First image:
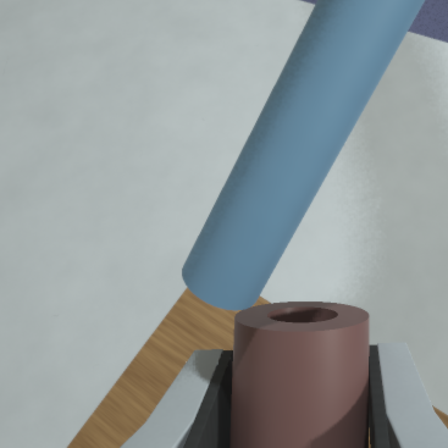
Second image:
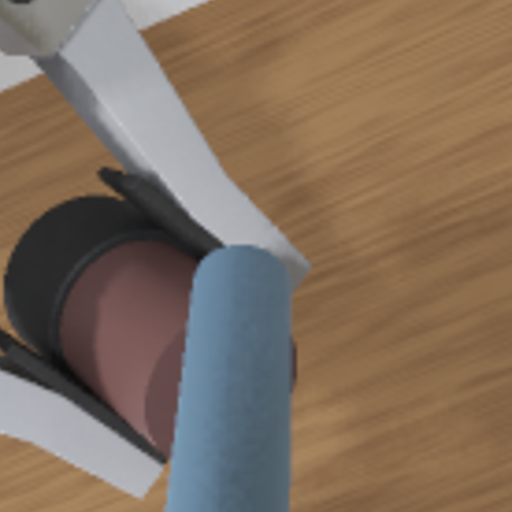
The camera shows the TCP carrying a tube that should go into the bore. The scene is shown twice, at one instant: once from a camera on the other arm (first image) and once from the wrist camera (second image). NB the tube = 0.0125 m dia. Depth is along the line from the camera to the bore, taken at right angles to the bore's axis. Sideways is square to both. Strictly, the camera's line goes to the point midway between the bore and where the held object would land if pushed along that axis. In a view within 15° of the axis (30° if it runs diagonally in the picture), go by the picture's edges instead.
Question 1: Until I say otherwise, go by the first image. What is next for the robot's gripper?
Tilt the tube's rear end 24° to the left and 25° further from the camera, pivoting on its tip. Move the tube 13.8 mm to the right and 13.0 mm further from the camera. Then slide it straight in.
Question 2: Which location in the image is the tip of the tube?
(221, 281)
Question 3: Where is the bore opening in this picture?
(302, 314)
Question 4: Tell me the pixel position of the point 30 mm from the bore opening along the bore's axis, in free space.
(306, 153)
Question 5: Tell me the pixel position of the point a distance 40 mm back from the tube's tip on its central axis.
(344, 50)
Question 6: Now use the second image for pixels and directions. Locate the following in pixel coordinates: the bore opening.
(223, 387)
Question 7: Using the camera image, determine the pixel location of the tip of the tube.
(242, 287)
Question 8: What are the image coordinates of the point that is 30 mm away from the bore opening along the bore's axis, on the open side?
(351, 487)
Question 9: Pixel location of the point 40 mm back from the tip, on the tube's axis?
(229, 484)
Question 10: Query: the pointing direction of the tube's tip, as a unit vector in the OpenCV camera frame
[-0.02, -0.56, 0.83]
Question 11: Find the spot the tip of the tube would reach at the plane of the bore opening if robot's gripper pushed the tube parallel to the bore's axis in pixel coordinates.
(209, 265)
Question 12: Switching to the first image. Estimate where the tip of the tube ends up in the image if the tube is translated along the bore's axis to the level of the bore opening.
(218, 335)
